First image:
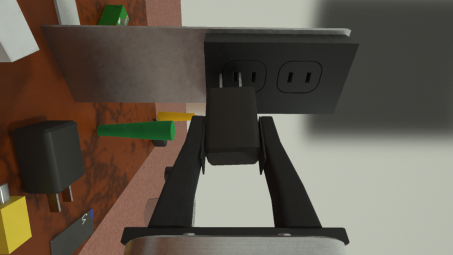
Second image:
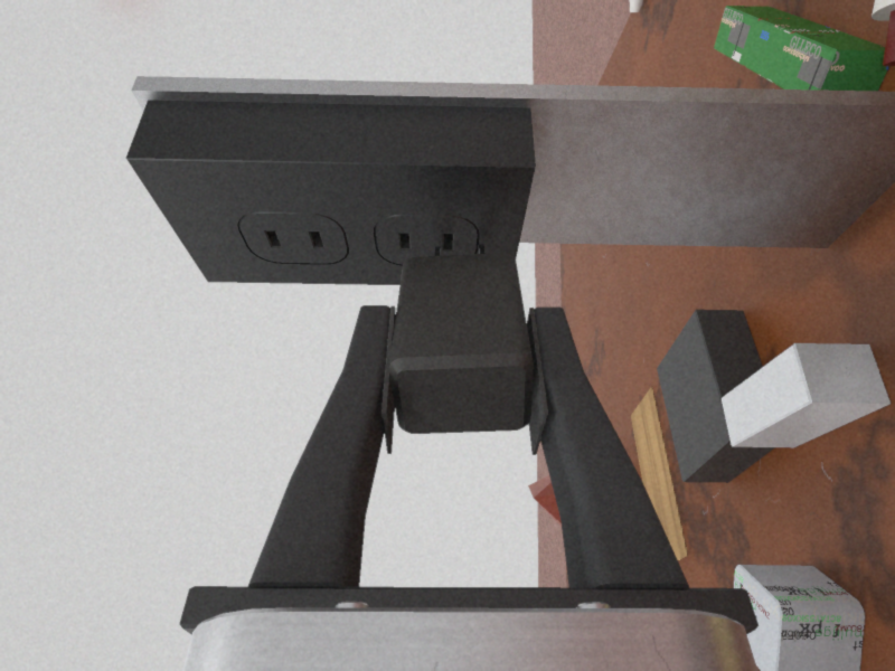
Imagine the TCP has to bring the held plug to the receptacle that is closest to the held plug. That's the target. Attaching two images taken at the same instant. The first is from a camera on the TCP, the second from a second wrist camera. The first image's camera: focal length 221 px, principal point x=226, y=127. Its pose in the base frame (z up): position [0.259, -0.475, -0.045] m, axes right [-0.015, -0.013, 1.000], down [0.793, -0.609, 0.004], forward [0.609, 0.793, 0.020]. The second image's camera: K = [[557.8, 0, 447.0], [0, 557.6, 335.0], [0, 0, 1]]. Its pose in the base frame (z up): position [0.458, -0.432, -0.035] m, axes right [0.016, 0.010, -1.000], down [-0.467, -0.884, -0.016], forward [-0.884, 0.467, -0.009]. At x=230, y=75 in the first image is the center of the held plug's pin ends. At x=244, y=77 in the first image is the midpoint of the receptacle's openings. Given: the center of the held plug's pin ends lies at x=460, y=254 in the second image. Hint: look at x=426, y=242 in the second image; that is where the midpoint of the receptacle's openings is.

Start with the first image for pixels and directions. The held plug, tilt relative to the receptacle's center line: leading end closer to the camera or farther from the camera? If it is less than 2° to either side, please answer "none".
Closer
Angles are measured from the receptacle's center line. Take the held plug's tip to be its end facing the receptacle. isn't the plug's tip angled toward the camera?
yes
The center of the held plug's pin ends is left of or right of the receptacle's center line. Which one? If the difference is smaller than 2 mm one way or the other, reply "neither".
Left
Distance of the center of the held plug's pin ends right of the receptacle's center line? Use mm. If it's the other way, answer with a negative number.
-9
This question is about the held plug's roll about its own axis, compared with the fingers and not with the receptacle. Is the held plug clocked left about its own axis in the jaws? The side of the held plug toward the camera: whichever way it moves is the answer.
Yes
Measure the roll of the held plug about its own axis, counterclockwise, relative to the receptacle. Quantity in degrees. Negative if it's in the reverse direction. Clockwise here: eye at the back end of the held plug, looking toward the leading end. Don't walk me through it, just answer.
5
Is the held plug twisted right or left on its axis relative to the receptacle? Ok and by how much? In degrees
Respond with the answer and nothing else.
Left, 5°
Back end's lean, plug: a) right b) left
b
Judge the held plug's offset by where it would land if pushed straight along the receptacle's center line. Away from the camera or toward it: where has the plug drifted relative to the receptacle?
Toward it
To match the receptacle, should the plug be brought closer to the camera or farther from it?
Farther
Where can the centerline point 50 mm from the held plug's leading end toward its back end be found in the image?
x=232, y=141
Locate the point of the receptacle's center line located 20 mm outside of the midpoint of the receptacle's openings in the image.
x=246, y=90
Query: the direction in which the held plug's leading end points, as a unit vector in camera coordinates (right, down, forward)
[-0.01, -0.87, 0.49]
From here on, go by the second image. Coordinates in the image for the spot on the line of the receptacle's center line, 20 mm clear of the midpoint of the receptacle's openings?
x=424, y=300
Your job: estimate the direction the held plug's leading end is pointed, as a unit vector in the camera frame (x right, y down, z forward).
[0.01, -0.63, 0.78]
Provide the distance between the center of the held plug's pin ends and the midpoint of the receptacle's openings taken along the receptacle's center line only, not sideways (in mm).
3 mm
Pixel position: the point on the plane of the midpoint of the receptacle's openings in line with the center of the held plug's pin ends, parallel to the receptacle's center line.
x=460, y=247
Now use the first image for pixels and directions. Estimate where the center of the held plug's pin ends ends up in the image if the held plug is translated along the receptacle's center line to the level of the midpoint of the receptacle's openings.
x=230, y=74
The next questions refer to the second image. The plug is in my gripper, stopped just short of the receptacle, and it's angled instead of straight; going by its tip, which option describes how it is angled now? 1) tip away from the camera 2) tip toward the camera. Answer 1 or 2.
1
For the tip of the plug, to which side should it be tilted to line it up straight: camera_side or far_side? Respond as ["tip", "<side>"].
["tip", "camera_side"]
